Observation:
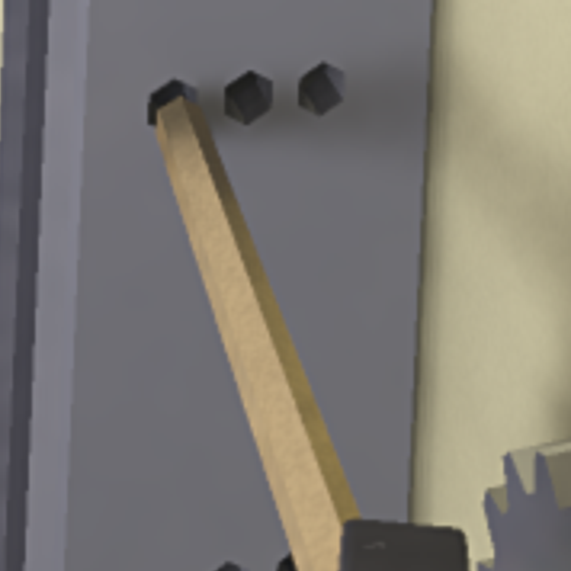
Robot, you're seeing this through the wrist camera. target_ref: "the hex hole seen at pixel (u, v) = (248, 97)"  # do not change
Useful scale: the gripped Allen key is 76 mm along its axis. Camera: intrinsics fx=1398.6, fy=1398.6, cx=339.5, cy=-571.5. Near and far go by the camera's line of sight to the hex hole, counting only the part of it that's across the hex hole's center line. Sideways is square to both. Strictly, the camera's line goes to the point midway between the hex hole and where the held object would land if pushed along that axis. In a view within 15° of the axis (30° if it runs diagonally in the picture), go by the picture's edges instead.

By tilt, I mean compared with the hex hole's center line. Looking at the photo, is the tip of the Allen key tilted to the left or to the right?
To the right.

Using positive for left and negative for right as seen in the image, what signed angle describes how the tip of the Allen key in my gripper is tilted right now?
-2°

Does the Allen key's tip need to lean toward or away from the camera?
It needs to lean away from the camera.

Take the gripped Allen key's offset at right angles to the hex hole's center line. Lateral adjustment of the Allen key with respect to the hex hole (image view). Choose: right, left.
Right
